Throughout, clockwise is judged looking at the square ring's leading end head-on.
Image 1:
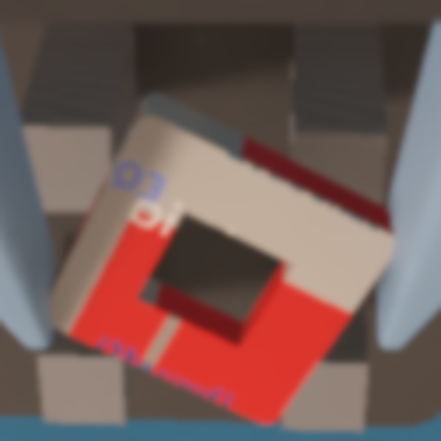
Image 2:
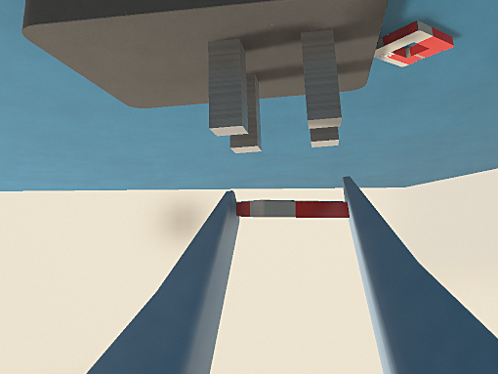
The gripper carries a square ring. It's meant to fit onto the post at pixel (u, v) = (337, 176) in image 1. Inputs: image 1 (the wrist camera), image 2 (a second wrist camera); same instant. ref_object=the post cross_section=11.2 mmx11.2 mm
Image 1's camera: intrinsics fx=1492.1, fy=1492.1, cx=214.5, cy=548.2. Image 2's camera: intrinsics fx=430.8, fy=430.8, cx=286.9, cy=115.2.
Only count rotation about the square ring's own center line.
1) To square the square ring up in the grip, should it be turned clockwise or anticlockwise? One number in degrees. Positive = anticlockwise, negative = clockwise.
-26
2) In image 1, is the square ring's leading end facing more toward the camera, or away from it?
away
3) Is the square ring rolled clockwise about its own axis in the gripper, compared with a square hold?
no
